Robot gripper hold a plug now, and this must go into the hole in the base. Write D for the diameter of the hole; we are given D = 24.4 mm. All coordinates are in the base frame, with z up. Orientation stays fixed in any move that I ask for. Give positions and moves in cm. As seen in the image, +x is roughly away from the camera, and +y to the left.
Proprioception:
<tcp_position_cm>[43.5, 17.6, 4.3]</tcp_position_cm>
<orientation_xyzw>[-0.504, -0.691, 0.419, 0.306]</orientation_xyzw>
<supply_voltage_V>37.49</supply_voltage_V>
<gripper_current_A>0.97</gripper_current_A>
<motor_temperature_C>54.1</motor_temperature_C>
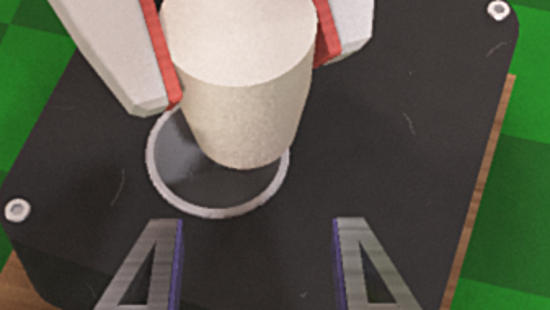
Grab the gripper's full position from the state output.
[43.5, 17.6, 4.3]

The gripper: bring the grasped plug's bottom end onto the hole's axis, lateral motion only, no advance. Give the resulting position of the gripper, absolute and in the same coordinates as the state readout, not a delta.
[43.4, 18.1, 4.3]
